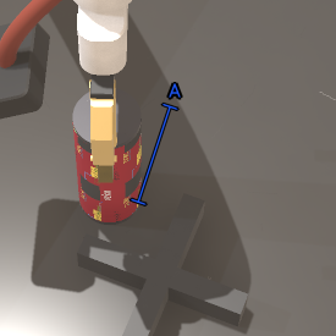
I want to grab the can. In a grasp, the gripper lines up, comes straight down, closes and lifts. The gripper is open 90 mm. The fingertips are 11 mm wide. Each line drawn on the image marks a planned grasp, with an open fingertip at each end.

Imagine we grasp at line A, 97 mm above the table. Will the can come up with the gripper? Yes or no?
No
